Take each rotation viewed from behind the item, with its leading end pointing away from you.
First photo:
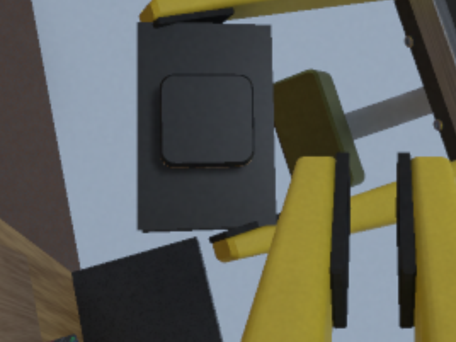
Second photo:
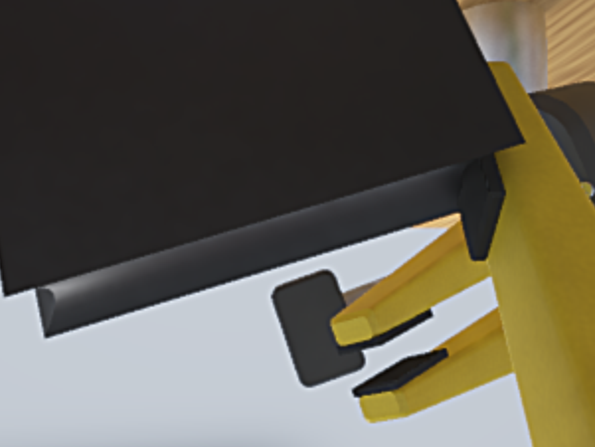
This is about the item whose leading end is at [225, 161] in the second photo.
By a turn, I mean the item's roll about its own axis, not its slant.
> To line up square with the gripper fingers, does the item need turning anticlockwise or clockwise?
Clockwise
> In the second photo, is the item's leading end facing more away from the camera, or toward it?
Away
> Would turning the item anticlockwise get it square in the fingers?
No
